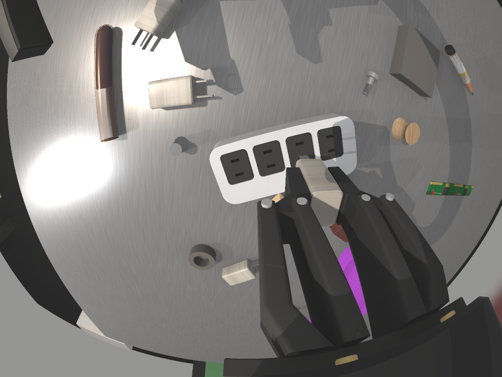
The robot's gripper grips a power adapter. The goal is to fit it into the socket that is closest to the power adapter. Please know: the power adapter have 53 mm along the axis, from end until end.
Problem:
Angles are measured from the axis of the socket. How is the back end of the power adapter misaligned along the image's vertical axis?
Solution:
Tilted down
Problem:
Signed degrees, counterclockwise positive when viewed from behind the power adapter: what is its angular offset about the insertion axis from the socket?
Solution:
-13
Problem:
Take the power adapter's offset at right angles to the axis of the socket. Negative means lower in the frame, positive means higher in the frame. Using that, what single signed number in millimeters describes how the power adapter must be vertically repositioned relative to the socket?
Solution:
+3.4 mm
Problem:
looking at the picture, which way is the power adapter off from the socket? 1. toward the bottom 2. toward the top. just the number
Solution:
1
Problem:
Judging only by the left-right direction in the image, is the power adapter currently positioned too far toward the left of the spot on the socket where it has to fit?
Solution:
Yes
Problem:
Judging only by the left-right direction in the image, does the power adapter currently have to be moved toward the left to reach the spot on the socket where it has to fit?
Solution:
No
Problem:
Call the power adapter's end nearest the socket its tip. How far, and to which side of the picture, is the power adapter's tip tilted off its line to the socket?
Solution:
2° to the right
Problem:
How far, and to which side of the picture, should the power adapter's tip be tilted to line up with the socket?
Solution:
2° to the left
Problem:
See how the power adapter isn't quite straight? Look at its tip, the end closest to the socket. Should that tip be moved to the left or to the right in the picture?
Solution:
Left
